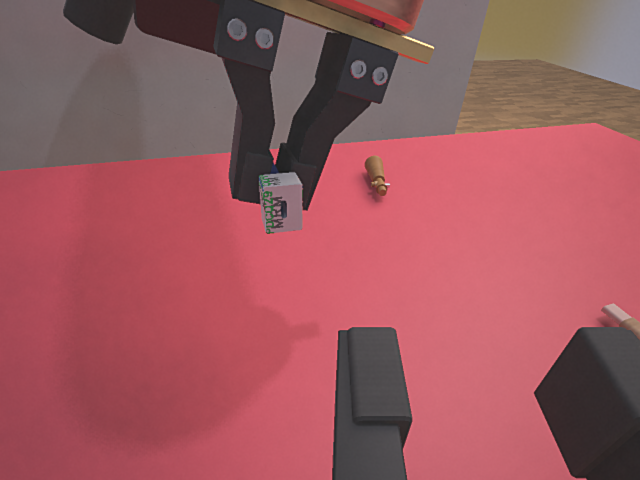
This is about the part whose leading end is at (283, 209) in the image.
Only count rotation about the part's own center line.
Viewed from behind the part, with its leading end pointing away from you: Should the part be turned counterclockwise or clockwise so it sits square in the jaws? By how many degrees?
counterclockwise, 16°

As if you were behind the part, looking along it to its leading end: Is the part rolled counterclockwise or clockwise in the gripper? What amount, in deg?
clockwise, 16°
